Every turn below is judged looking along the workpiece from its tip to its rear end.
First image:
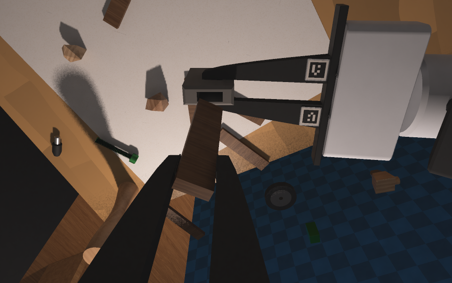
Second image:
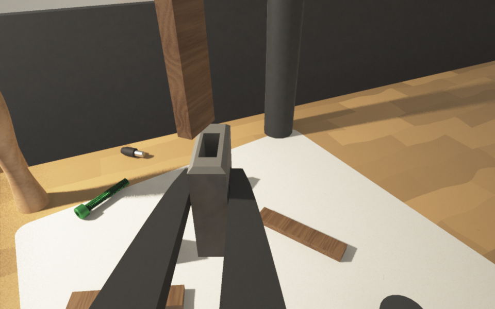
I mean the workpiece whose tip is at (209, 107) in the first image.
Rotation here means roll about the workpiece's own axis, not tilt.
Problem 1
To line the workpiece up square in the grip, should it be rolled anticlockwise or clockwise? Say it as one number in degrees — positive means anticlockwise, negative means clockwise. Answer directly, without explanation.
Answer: -24
